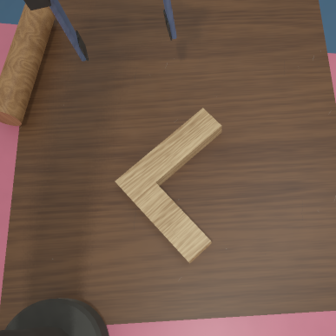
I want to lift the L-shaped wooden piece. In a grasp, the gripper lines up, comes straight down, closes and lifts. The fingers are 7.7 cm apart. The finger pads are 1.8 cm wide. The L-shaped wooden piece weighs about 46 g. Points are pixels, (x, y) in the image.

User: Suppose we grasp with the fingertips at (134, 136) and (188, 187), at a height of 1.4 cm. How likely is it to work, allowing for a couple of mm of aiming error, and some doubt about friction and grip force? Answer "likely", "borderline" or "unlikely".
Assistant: borderline
